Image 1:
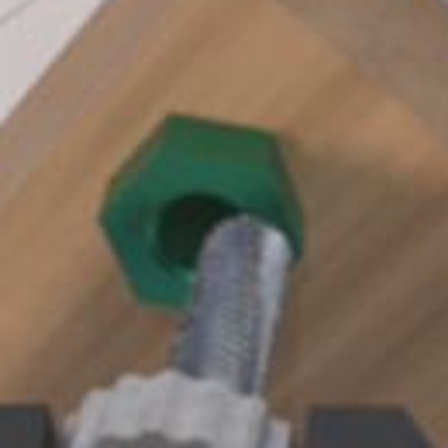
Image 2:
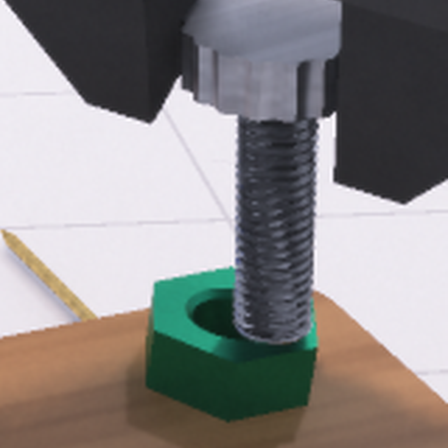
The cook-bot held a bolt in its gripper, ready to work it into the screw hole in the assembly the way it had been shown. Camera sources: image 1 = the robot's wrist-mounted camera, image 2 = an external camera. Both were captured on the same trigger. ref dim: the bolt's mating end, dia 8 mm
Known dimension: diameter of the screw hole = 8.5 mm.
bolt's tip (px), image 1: [248, 252]
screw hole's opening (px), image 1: [200, 238]
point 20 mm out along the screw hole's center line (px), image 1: [179, 370]
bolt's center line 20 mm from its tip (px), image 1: [208, 394]
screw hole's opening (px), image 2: [234, 313]
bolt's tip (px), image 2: [272, 325]
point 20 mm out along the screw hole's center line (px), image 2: [260, 146]
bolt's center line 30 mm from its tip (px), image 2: [279, 67]
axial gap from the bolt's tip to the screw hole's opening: 1 mm
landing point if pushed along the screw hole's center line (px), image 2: [271, 330]
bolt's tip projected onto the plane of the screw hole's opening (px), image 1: [248, 249]

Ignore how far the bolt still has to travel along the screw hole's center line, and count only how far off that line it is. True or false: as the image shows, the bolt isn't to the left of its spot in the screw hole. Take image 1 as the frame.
True

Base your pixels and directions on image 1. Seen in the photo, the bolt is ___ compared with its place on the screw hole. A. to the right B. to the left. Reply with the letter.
A

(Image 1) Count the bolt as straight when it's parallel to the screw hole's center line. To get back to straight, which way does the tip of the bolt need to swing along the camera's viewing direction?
Away from the camera

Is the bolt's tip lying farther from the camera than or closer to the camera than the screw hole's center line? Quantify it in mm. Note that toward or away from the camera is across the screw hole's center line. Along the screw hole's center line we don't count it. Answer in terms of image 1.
farther, 1 mm

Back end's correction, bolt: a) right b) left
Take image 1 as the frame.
a

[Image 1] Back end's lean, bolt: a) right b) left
b
